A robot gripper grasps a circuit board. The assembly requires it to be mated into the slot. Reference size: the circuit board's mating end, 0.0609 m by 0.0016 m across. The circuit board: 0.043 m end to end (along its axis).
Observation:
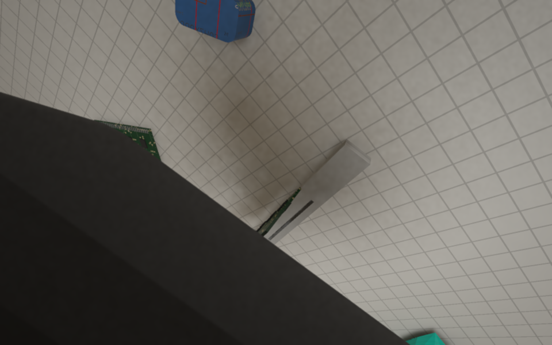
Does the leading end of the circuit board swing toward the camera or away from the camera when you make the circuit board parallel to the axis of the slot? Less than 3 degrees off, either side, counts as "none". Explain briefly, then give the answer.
Leading end at [276, 212]
20 mm back along its center line: [261, 230]
If it were straight, that would be at [265, 232]
The difference has a component of 0.6 px toward the camera
At about 1.0 px/mm, that's 0.6 / 1.0 = 0.6 mm
Its back end leans asin(0.6 / 20) = 2° that way, so its leading end points away from the camera
=> none
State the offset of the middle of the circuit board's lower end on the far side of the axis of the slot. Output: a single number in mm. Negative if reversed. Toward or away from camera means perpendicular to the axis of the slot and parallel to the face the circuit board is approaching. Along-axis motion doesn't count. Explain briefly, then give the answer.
Leading end at [276, 212], slot at [288, 222]
Gap along the axis ≈ 10.3 mm
Pushed straight in, it lands at [281, 202]
Its miss has a component of 14.2 px toward the camera
Scale that way ≈ 0.94 px/mm
Offset = 14.2 / 0.94 = 15.1 mm
=> -15.1
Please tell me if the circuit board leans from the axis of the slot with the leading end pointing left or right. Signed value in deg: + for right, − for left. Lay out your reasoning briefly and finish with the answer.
Leading end at [276, 212]
20 mm back along its center line: [261, 230]
If it were straight, that would be at [265, 232]
The difference has a component of 4.5 px left
At about 1.59 px/mm, that's 4.5 / 1.59 = 2.8 mm
Its back end leans asin(2.8 / 20) = 8° that way, so its leading end points right
=> 8
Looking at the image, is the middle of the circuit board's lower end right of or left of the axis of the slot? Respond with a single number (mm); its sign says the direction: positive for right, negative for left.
-11.0
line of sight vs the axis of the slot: 48 degrees
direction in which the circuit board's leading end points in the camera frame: [0.46, -0.45, 0.76]
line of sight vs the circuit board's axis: 47 degrees
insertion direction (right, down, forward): [0.35, -0.53, 0.77]
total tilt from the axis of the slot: 8 degrees
